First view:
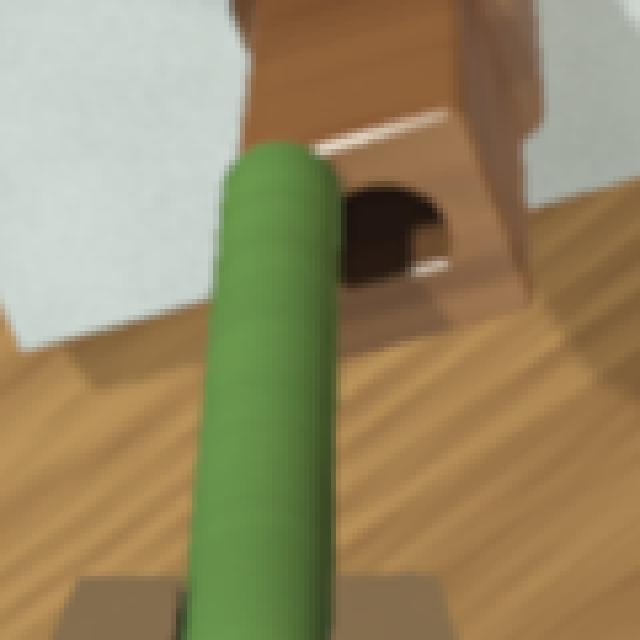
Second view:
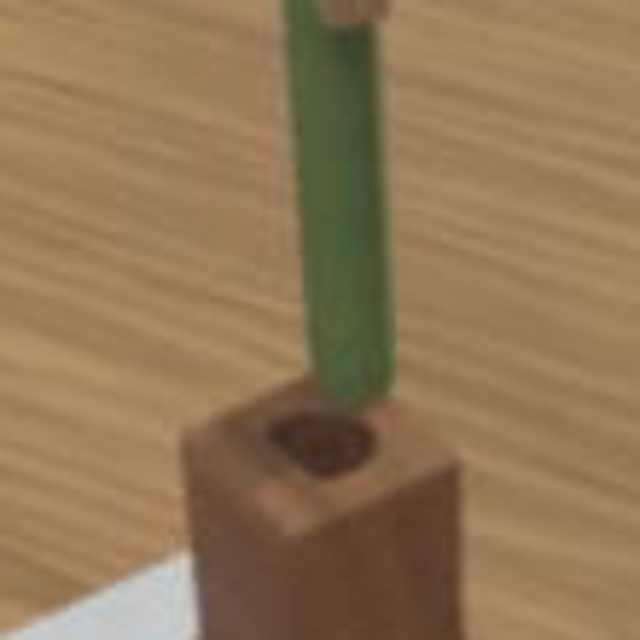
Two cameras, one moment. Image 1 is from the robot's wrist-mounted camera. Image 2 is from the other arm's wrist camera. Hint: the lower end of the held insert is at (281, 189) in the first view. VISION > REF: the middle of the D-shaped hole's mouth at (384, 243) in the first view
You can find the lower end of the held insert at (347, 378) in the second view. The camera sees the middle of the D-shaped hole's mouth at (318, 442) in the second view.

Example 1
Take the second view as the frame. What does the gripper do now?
Twist the held insert 18° anticlockwise, as seen from its back end. Shift the held insert 3 mm to the left and 8 mm nearer to the camera. Then slide it straight in.
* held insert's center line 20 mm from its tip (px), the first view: (270, 378)
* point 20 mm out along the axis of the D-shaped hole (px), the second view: (306, 235)
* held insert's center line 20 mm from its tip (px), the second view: (334, 177)
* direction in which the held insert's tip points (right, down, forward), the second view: [0.06, 0.73, 0.68]
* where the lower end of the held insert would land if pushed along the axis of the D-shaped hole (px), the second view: (347, 381)
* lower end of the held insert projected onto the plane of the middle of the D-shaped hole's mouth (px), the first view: (281, 187)
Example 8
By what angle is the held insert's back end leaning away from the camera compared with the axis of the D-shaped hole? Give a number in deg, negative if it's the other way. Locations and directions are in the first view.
+1
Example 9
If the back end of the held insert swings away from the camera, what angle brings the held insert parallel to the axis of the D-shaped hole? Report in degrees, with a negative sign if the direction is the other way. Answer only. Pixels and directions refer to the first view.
-1
